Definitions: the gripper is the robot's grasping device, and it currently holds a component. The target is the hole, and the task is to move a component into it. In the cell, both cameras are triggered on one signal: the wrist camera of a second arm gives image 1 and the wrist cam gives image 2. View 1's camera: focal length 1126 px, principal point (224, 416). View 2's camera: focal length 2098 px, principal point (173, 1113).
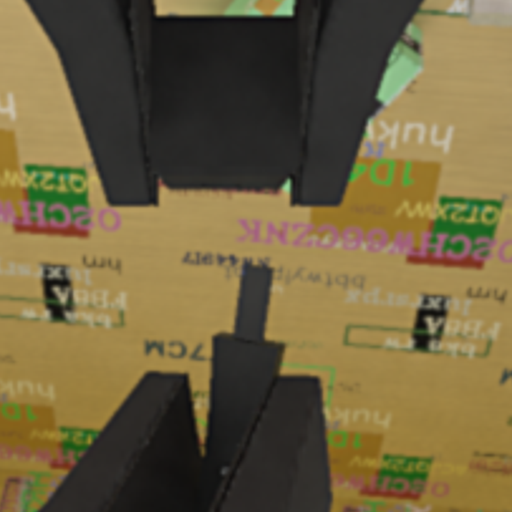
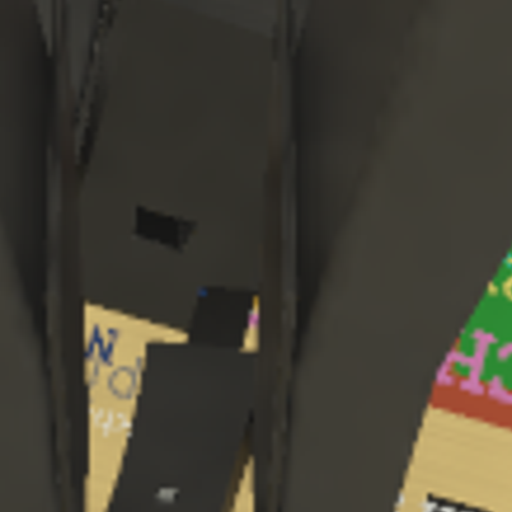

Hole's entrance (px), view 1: (220, 186)
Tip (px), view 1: (259, 266)
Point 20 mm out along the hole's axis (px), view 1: (220, 356)
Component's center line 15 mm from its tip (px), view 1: (242, 388)
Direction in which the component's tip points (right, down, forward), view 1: [0.13, -0.96, -0.26]
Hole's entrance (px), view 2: (162, 230)
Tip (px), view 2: (229, 298)
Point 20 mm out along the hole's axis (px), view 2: (160, 368)
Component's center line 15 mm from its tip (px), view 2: (194, 426)
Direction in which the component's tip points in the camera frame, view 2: [0.17, -0.78, 0.60]
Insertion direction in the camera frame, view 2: [0.00, -0.73, 0.68]
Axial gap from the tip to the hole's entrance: 9.3 mm
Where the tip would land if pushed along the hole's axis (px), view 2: (227, 237)
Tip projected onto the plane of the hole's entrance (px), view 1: (260, 185)

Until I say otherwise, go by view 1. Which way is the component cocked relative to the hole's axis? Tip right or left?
Right

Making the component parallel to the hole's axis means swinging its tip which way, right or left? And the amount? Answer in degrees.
8° left

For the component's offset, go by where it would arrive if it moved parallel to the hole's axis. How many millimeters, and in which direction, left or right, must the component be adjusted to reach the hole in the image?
4.6 mm, left

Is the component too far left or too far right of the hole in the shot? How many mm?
Right, 4.6 mm

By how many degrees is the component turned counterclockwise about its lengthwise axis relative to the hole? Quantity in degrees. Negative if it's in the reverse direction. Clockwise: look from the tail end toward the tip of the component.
17

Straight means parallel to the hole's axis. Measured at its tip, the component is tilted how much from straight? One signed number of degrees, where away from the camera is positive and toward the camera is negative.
-8°

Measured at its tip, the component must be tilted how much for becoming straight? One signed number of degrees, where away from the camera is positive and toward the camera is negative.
+8°

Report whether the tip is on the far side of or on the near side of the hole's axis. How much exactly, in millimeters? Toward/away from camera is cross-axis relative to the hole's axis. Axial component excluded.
0.9 mm to the near side

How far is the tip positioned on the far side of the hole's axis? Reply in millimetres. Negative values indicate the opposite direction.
-0.9
